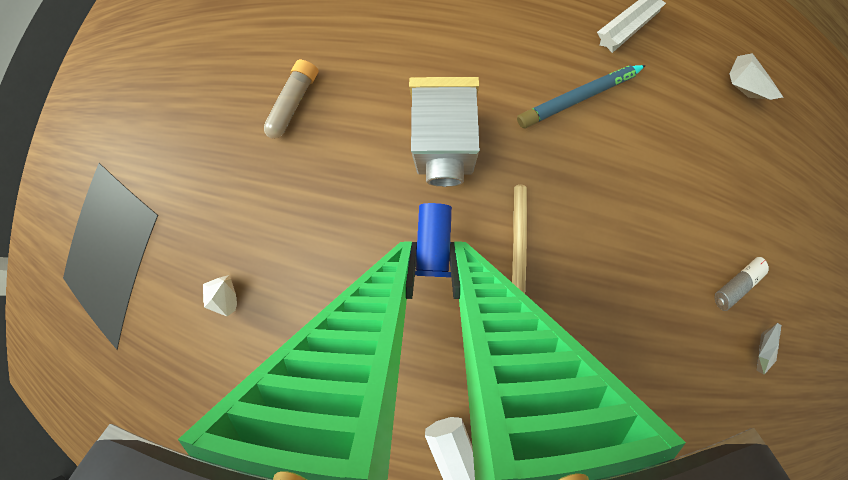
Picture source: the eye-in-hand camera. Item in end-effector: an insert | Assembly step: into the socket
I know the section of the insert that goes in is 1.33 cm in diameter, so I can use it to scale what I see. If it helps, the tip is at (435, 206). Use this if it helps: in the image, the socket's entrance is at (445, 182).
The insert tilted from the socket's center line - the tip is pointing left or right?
right

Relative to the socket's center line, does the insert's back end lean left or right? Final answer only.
left

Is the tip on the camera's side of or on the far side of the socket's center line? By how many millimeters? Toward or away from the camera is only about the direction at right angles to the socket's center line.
16.9 mm to the camera's side

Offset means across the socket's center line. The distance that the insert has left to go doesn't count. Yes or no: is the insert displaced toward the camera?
Yes
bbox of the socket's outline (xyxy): [429, 178, 460, 186]
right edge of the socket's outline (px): (460, 182)
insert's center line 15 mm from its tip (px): (433, 243)
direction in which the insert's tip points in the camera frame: [0.05, -0.99, 0.09]

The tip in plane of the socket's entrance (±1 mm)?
no
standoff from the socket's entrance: 14.5 mm
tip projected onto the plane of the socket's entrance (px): (435, 172)
